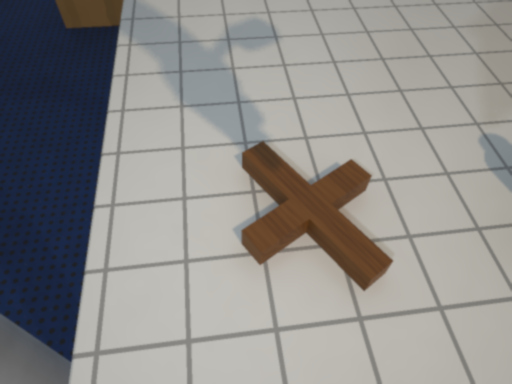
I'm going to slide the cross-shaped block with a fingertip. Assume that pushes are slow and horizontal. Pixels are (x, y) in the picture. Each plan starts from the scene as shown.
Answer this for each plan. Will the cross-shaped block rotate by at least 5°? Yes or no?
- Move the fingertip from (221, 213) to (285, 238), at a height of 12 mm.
Yes
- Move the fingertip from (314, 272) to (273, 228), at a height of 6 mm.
Yes
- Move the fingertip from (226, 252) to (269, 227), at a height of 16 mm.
No
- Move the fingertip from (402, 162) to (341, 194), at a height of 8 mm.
No
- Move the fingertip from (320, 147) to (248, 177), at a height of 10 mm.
Yes
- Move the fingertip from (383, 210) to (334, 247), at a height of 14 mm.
Yes
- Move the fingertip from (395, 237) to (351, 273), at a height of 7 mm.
Yes
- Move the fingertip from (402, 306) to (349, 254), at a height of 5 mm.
No
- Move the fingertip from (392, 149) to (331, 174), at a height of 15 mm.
Yes
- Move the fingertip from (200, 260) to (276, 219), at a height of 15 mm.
No
